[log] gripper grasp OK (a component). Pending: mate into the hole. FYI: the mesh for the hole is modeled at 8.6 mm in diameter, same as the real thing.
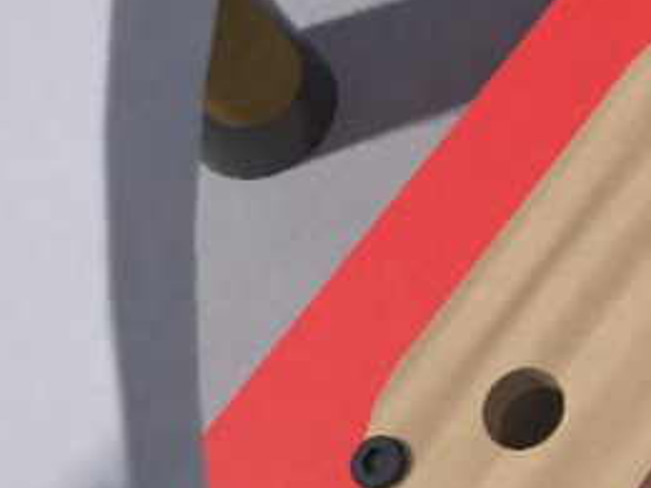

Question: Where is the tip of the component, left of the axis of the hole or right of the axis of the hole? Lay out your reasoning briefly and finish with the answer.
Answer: Bottom at [250, 78], hole at [523, 408]
Gap along the axis ≈ 88.2 mm
Pushed straight in, it lands at [530, 408]
Its miss has a component of 7.3 px right
Scale that way ≈ 9.53 px/mm
Offset = 7.3 / 9.53 = 0.8 mm
Answer: Right
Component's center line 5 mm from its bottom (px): [226, 53]
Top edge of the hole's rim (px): [528, 367]
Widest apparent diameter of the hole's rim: 88 px
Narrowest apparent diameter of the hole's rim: 77 px
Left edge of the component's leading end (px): [200, 78]
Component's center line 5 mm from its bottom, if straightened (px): [226, 49]
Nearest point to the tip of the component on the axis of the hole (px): [239, 78]
